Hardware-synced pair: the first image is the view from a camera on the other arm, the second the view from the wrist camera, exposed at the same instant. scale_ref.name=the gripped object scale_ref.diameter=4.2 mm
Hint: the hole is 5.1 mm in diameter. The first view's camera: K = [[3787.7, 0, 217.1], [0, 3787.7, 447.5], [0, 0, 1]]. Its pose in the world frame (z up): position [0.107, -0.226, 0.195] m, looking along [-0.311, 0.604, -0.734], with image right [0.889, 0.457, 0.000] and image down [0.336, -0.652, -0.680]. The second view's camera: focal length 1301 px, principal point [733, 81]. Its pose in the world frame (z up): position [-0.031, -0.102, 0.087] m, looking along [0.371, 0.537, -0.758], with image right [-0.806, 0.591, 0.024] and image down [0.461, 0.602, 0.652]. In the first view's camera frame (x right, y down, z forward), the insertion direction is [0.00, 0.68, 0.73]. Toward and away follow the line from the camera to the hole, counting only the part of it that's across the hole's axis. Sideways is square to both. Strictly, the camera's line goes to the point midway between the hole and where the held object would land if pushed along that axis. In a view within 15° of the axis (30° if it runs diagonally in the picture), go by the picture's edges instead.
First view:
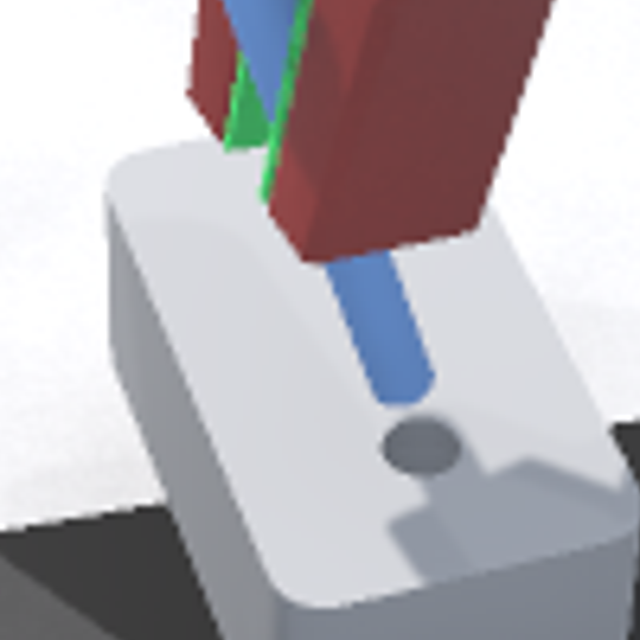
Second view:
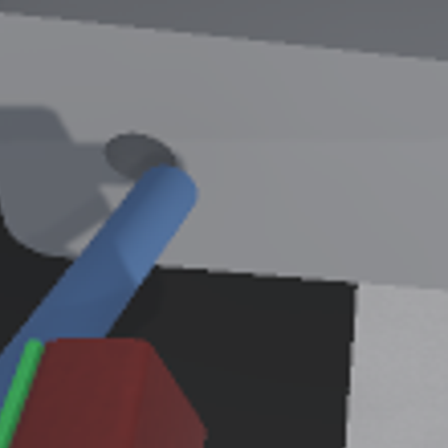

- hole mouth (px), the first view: [421, 447]
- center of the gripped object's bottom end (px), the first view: [402, 380]
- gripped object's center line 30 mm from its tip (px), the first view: [290, 78]
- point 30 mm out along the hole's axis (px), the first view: [441, 97]
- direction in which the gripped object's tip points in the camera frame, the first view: [0.25, 0.57, 0.78]
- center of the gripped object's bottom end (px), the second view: [168, 190]
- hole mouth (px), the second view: [140, 158]
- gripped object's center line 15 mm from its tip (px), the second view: [80, 309]
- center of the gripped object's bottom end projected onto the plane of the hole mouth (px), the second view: [181, 158]
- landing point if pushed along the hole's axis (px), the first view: [400, 416]
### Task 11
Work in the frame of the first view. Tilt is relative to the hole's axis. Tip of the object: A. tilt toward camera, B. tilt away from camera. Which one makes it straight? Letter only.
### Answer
A
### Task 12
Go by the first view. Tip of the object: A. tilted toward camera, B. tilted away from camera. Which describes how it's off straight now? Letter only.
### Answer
B
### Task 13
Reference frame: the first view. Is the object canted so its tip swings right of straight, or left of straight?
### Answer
Right
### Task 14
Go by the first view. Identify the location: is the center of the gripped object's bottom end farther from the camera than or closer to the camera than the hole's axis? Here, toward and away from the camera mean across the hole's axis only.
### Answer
farther
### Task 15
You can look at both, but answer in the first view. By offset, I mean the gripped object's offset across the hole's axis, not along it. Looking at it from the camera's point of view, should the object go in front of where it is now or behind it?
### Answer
front
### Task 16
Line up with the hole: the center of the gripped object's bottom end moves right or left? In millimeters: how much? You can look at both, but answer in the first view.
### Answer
right, 1.4 mm
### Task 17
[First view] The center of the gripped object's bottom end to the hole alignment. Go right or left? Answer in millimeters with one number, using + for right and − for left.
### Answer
1.4
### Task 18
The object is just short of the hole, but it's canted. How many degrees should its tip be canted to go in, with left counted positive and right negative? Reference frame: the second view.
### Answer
+8°
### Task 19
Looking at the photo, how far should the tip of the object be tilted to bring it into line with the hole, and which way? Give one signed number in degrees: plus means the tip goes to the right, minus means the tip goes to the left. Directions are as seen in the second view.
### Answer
-8°
